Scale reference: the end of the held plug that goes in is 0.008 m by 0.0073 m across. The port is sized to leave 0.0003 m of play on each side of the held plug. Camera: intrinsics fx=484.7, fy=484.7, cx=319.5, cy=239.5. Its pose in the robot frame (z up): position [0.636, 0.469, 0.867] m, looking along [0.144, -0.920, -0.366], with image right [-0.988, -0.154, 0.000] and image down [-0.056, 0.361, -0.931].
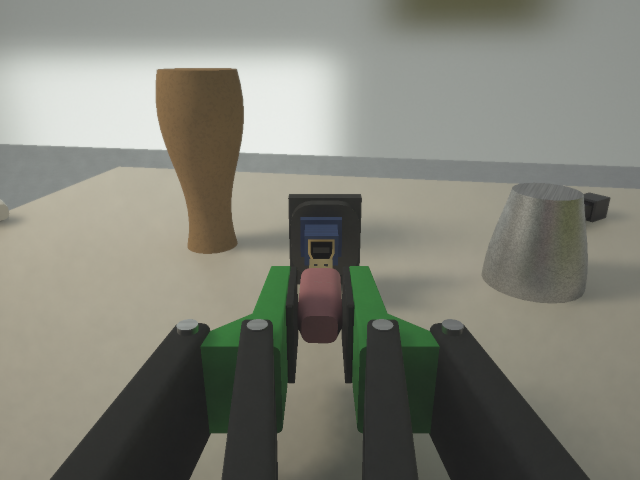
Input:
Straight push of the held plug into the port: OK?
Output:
Yes. It's lined up and straight, so guide it straight in.
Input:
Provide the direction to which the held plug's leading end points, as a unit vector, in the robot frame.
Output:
[0.14, -0.99, 0.00]
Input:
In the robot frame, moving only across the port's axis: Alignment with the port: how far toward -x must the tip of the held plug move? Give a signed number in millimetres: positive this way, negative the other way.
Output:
0.1
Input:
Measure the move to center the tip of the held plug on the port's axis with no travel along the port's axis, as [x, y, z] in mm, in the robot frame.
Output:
[-0.1, 0.0, 0.0]
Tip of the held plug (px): (320, 267)
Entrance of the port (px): (321, 251)
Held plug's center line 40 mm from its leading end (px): (319, 327)
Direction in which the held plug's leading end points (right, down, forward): [0.01, -0.37, 0.93]
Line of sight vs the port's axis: 23°
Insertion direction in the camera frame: [0.00, -0.37, 0.93]
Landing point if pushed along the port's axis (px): (320, 251)
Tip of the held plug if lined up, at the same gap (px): (321, 267)
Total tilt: 1°
